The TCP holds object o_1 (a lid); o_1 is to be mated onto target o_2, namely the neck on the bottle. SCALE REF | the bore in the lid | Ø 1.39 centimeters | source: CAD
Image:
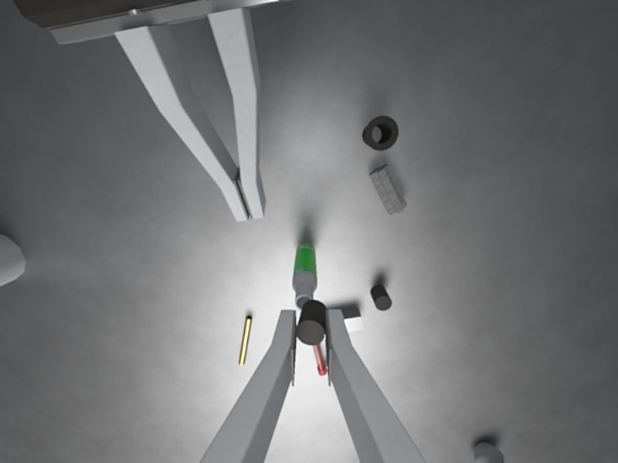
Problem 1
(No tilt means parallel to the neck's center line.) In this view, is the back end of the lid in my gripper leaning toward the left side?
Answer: Yes
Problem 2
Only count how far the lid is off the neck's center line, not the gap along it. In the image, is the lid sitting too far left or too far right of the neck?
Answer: Right
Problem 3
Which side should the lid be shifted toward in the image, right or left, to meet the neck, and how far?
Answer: Left, 7.0 mm
